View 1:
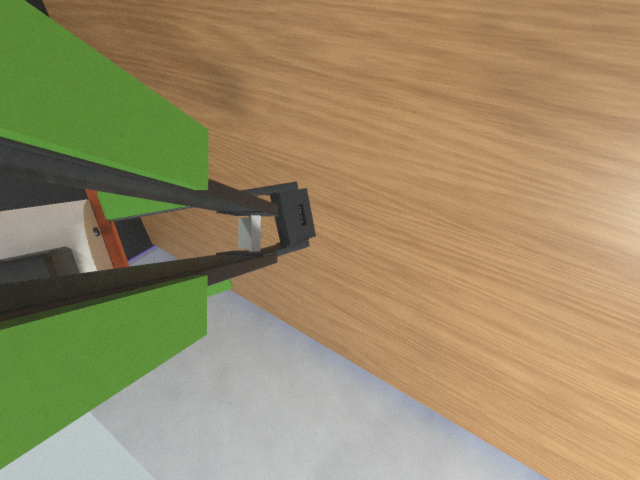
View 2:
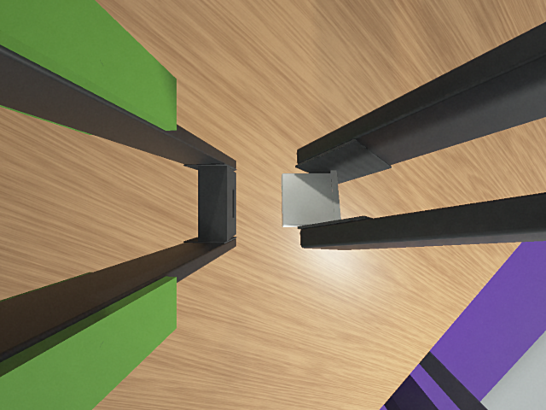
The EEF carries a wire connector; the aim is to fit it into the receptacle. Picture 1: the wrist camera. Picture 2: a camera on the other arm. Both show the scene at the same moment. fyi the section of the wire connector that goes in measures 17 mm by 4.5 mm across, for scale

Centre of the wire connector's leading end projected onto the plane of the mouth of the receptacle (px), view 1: (225, 232)

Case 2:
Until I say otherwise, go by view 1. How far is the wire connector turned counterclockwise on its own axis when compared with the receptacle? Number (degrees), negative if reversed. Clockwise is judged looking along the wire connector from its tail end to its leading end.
-15
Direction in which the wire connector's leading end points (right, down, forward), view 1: [-0.65, -0.02, 0.76]

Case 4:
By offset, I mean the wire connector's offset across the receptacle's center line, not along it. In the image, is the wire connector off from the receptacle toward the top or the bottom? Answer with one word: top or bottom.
bottom

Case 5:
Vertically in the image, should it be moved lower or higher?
Higher
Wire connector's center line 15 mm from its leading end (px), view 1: (253, 233)
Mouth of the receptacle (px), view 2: (233, 203)
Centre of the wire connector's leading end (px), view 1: (242, 233)
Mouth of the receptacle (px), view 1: (302, 214)
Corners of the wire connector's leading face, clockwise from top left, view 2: (281, 172), (282, 225), (281, 227), (281, 178)

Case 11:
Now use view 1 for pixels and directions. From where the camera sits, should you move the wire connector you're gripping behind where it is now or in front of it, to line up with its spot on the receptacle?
Behind

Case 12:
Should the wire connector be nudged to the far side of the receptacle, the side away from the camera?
Yes
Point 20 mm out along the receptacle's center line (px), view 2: (265, 203)

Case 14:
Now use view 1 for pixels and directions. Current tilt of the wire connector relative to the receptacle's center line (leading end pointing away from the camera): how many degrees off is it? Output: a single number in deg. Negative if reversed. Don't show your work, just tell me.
-2
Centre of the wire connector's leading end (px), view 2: (281, 200)
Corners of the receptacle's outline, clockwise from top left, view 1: (297, 204), (302, 203), (307, 224), (301, 226)
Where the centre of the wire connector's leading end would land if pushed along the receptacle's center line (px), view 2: (194, 200)
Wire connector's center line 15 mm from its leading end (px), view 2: (328, 200)

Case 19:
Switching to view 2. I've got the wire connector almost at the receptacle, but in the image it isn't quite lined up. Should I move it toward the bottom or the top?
bottom
